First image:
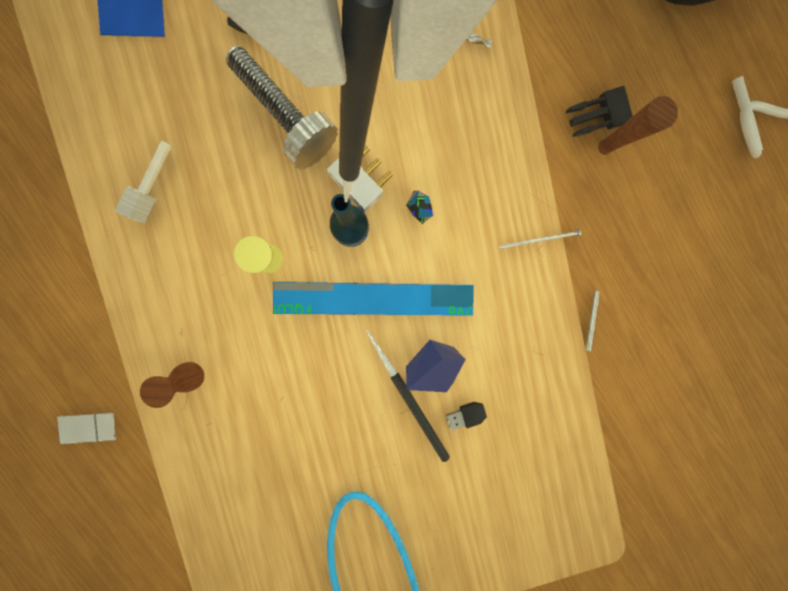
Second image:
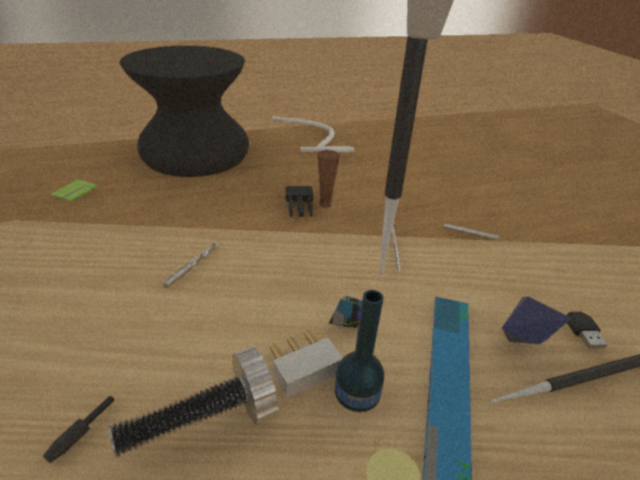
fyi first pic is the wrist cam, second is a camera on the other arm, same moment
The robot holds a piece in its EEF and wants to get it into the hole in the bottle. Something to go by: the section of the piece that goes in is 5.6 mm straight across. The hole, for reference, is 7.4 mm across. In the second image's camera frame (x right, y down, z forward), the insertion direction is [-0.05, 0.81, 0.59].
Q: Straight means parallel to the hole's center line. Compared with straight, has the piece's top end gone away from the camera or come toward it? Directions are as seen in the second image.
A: Away

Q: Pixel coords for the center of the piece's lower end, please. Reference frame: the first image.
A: [345, 201]

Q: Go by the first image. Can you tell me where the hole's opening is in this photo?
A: [340, 203]

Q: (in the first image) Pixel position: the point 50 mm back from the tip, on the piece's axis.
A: [350, 162]

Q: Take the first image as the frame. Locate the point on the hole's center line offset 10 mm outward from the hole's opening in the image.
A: [338, 198]

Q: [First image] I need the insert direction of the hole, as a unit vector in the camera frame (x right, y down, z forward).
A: [-0.08, -0.05, 1.00]

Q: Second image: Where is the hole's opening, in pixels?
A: [373, 296]

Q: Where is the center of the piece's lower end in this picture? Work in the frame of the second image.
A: [380, 274]

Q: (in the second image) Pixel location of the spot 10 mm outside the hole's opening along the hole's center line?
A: [375, 281]

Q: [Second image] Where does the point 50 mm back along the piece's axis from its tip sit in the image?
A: [396, 175]

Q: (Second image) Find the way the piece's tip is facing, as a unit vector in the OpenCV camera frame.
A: [-0.06, 0.86, 0.50]

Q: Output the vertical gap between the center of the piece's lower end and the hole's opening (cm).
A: 1.2 cm

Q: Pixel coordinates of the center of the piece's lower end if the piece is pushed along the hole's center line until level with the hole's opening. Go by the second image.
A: [377, 292]

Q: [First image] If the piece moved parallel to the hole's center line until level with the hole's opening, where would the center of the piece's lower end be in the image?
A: [347, 206]

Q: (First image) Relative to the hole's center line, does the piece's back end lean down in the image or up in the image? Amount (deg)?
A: Up, 1°

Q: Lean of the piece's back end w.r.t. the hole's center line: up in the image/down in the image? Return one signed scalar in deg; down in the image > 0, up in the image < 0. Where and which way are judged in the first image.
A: -1

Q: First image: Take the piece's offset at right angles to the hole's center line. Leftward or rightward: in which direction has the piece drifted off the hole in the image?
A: Rightward

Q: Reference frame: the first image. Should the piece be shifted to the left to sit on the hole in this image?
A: Yes
